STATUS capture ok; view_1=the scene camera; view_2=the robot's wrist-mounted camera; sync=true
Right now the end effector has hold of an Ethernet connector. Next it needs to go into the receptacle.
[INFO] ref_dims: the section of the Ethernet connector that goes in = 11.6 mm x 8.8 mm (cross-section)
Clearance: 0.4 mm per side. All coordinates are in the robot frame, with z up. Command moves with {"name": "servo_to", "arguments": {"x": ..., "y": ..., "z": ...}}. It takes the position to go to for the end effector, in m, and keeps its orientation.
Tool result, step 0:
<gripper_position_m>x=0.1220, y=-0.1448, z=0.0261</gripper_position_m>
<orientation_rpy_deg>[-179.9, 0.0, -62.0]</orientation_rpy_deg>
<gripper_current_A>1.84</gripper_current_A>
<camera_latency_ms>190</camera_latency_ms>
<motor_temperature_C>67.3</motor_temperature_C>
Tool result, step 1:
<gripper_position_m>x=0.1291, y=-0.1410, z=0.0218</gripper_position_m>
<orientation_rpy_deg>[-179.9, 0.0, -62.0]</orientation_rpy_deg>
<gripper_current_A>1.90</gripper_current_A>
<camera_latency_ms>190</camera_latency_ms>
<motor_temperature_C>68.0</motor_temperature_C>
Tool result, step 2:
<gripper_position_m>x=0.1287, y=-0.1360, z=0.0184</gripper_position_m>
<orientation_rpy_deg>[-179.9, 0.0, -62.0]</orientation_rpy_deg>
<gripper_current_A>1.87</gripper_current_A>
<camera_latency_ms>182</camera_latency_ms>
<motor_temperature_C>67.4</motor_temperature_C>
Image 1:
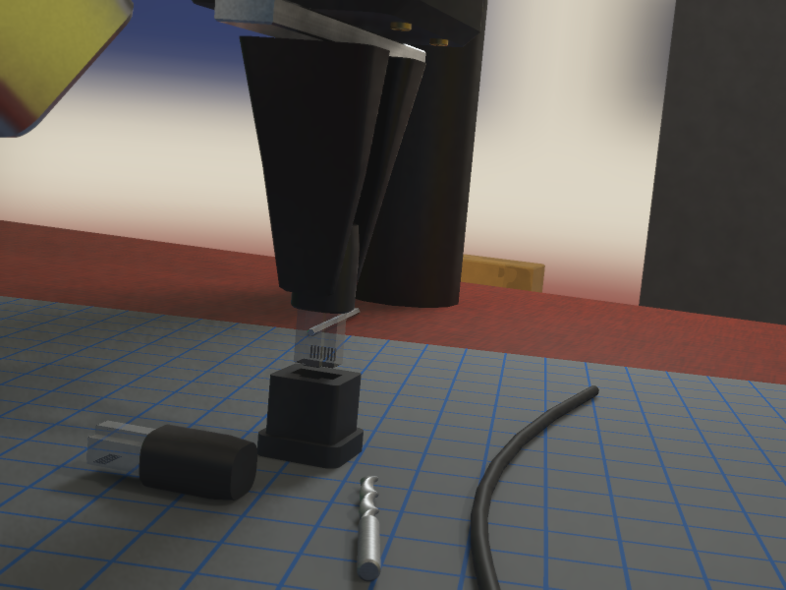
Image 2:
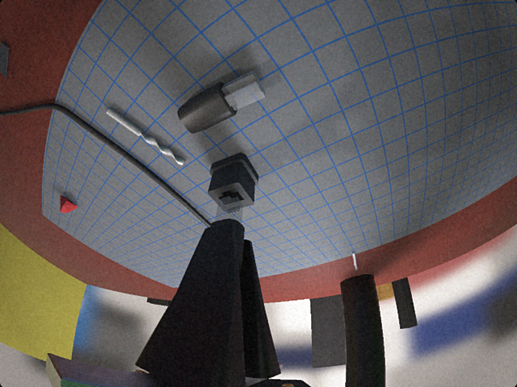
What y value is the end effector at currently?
-0.1360 m
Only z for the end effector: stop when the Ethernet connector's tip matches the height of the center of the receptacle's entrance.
{"name": "servo_to", "arguments": {"x": 0.1287, "y": -0.1360, "z": 0.0155}}
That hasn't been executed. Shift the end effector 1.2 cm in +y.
{"name": "servo_to", "arguments": {"x": 0.1287, "y": -0.1240, "z": 0.0184}}
